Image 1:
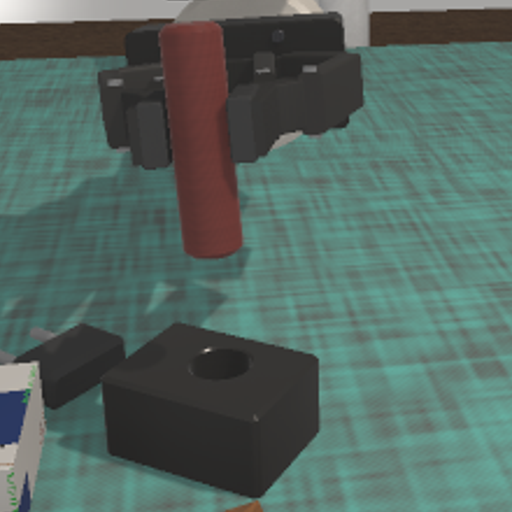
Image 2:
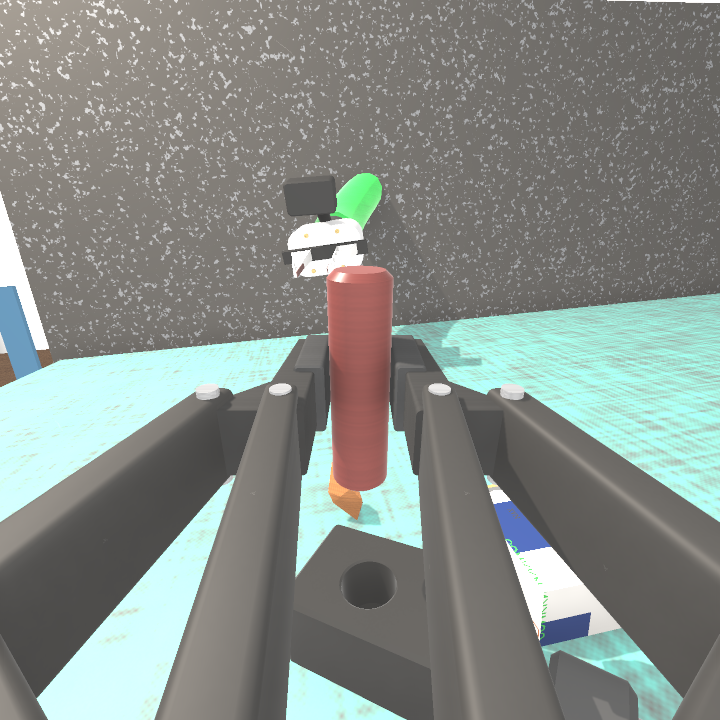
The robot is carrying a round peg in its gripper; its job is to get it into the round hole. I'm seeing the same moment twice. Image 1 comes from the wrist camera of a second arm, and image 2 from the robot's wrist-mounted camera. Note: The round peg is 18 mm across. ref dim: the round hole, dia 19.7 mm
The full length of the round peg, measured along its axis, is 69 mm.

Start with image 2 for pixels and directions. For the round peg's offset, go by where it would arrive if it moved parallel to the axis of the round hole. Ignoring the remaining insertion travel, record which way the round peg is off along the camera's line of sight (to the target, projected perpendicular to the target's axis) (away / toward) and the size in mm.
Away, 4.4 mm
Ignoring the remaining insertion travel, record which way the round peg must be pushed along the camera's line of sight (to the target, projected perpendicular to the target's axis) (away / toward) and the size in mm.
Toward, 4.4 mm
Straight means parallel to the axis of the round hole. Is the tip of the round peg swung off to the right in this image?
No.
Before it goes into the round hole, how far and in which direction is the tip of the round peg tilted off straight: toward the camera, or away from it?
6° away from the camera
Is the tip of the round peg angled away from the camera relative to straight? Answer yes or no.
yes
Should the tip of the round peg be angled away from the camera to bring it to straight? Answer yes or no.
no
